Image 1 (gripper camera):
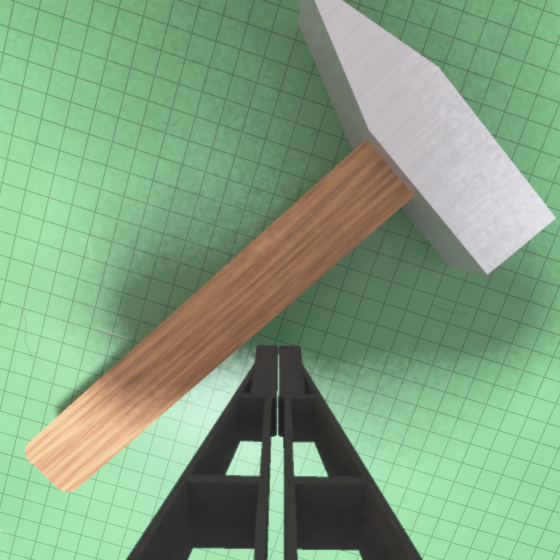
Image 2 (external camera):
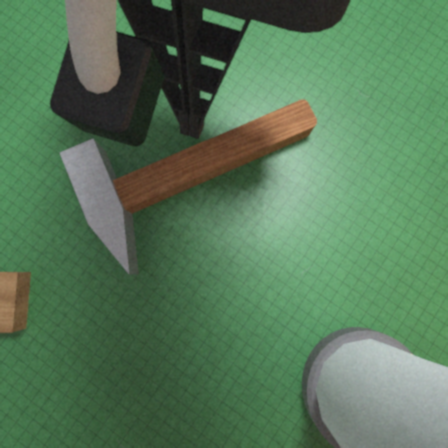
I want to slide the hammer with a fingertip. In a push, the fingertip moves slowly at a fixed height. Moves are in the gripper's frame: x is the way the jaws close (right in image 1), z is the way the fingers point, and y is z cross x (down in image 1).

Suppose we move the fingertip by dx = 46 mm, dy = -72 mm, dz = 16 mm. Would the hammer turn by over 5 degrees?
Yes

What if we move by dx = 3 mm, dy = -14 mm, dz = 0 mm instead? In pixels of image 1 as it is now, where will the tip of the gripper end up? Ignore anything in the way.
(286, 328)

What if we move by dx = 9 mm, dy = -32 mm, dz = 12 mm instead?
(304, 270)

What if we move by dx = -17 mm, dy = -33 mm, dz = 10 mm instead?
(233, 270)
